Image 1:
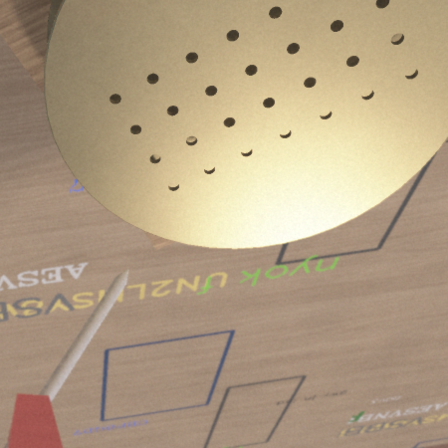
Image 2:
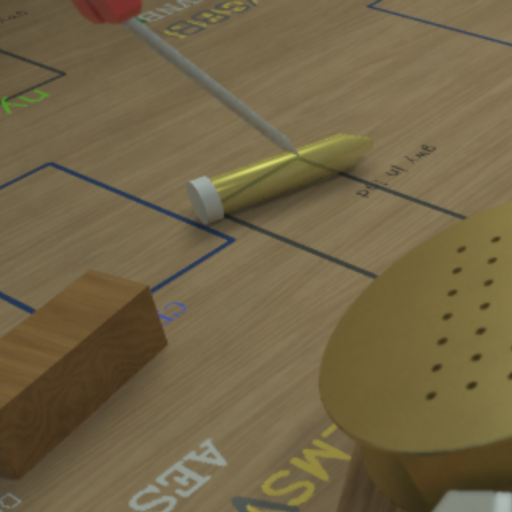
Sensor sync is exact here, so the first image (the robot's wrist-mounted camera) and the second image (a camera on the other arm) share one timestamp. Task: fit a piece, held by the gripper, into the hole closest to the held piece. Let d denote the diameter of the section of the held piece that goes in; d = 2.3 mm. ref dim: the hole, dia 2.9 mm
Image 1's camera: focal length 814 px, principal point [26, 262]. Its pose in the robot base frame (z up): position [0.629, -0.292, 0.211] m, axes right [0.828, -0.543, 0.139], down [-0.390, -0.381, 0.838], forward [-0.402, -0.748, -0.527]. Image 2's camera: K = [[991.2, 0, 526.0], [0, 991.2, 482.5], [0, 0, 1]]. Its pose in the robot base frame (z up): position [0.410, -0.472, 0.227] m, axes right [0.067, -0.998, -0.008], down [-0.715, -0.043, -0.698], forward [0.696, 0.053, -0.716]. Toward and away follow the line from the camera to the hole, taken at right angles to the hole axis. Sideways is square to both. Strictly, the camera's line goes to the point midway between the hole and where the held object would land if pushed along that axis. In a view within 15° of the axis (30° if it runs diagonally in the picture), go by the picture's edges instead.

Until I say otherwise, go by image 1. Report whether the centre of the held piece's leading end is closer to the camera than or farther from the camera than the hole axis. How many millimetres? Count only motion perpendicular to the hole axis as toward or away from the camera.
Farther, 0.2 mm
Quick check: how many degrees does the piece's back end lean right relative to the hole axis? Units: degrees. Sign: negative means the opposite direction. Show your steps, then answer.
Tip at [127, 269]
30 mm back along its center line: [57, 378]
If it were straight, that would be at [135, 395]
The difference has a component of 76.9 px left
At about 6.28 px/mm, that's 76.9 / 6.28 = 12.2 mm
Its back end leans asin(12.2 / 30) = 24° that way, so its tip points right
Answer: -24
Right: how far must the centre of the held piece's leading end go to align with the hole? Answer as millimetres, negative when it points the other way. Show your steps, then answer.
Tip at [127, 269], hole at [115, 98]
Gap along the axis ≈ 62.5 mm
Pushed straight in, it lands at [118, 99]
Its miss has a component of 3.0 px right
Scale that way ≈ 4.14 px/mm
Offset = 3.0 / 4.14 = 0.7 mm
Answer: -0.7
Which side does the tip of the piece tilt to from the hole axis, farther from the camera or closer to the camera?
Farther
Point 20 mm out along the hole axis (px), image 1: [117, 143]
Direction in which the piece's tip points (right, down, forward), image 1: [0.46, -0.58, 0.67]
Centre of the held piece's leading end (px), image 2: [298, 155]
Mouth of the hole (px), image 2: [431, 395]
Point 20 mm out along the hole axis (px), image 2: [393, 329]
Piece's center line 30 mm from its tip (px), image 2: [167, 52]
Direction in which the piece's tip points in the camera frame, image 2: [0.56, 0.32, 0.76]
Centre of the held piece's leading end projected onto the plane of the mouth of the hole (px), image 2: [433, 393]
